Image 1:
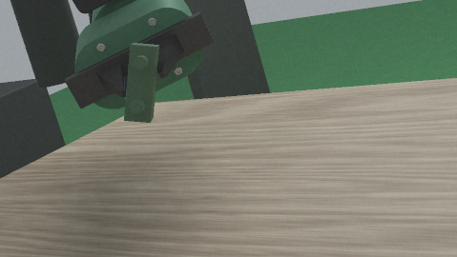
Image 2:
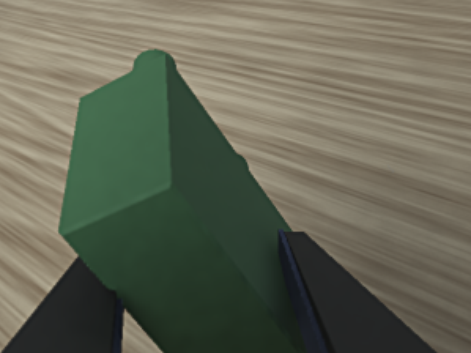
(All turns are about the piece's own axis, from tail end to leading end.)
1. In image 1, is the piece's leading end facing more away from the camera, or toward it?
toward
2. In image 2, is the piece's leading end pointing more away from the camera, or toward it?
away
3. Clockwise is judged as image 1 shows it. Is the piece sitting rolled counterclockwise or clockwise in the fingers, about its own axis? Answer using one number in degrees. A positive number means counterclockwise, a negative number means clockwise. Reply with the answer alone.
-32
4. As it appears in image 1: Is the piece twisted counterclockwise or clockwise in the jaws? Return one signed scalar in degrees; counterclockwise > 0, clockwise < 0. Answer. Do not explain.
-32
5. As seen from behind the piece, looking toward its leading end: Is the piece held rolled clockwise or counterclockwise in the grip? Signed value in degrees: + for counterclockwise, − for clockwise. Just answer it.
32
